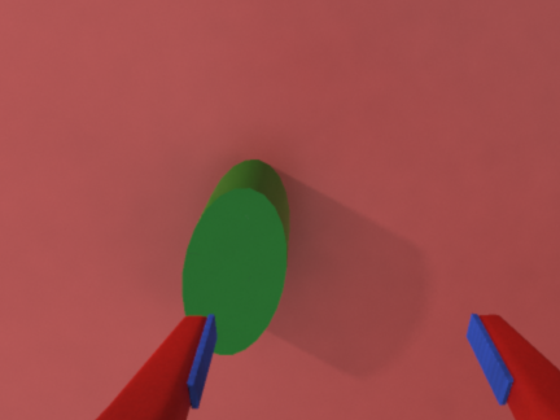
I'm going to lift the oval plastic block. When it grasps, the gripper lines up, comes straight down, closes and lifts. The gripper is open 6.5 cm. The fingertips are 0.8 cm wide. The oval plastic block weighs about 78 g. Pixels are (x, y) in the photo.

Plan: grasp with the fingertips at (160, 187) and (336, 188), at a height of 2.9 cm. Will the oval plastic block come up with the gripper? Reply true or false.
false
